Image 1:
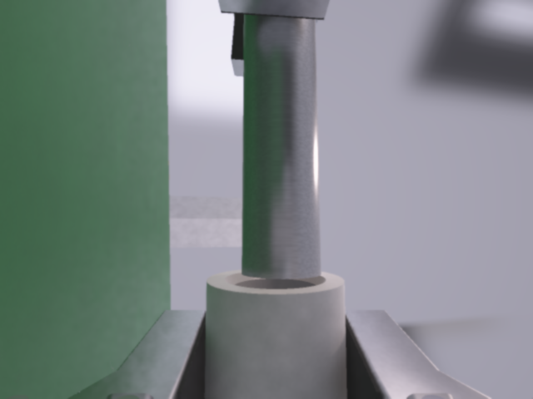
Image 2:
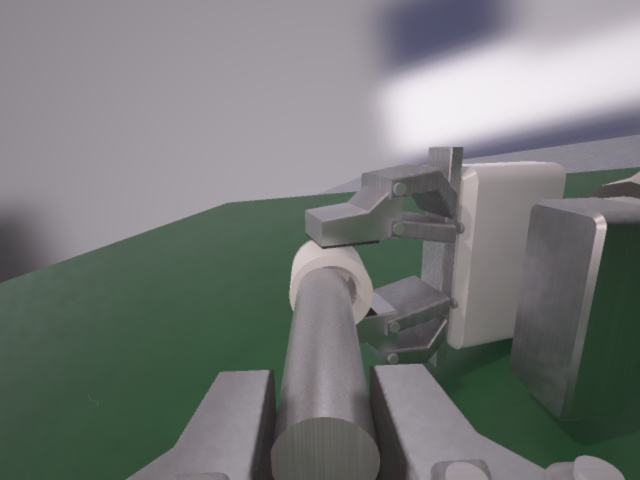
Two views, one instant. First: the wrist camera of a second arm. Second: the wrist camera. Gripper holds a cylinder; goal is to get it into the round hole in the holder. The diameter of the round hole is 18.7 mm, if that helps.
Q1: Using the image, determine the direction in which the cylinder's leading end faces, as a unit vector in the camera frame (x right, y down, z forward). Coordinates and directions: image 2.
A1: [0.00, -0.27, 0.96]
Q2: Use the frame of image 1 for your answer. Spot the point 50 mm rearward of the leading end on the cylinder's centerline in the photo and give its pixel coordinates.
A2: [279, 71]
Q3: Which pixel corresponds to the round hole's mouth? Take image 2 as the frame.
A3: [331, 295]
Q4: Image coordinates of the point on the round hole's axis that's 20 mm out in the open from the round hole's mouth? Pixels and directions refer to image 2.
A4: [336, 322]
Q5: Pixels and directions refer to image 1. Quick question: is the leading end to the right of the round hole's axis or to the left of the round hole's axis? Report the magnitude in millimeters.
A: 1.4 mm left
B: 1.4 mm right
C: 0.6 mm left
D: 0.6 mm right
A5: B
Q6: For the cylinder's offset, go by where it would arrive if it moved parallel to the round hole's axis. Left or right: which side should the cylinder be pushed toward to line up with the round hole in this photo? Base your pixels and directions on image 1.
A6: left
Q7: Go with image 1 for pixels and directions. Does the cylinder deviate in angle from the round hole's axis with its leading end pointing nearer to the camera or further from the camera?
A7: Nearer
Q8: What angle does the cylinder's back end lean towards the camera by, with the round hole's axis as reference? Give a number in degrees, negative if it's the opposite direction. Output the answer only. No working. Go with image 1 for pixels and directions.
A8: -2
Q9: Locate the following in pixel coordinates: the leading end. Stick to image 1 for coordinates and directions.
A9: [281, 273]
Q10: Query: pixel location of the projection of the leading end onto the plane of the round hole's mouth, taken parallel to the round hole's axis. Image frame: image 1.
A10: [281, 275]
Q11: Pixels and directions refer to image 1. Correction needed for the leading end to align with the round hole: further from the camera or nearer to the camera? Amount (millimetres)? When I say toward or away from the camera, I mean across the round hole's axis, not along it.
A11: Nearer, 3.1 mm
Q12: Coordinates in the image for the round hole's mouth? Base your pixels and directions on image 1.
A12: [275, 278]
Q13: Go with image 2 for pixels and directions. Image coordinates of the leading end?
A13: [323, 292]
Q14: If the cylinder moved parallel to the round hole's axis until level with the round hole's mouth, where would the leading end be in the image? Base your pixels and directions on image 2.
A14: [322, 291]
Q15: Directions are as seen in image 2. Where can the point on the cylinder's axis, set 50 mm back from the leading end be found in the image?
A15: [323, 385]
